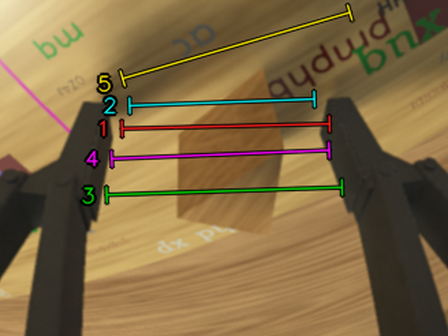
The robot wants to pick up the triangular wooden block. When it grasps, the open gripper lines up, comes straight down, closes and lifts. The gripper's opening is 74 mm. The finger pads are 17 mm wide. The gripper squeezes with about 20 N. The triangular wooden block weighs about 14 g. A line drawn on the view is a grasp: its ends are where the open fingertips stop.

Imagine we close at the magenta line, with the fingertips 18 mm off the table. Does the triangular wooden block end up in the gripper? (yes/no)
yes
